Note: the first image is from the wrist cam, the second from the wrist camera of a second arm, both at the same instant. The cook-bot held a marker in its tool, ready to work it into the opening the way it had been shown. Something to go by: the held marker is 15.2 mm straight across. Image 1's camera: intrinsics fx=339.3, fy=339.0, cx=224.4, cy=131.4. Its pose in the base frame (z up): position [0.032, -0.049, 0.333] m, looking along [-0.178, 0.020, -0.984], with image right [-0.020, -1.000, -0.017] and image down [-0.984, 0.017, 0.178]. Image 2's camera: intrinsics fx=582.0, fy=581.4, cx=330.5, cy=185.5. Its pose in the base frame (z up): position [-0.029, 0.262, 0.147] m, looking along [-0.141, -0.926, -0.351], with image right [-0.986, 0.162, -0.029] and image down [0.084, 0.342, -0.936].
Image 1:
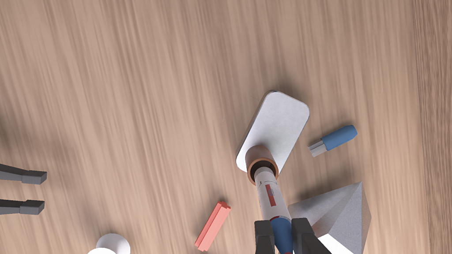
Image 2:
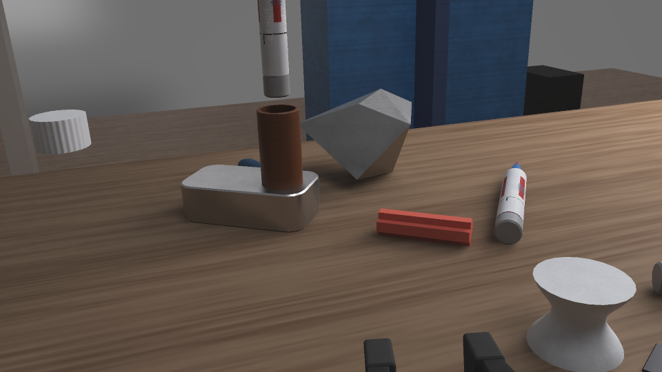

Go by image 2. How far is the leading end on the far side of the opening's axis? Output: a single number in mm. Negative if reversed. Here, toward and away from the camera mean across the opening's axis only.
0
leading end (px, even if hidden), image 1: (263, 175)
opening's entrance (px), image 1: (263, 172)
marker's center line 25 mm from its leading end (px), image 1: (267, 186)
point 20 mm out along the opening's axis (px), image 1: (265, 180)
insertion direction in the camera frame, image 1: [0.02, -0.18, 0.98]
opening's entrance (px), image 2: (277, 108)
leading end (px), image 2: (277, 95)
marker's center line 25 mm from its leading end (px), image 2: (274, 51)
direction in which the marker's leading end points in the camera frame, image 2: [0.03, 0.93, 0.36]
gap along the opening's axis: 8 mm
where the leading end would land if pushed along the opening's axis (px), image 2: (277, 108)
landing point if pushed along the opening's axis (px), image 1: (262, 172)
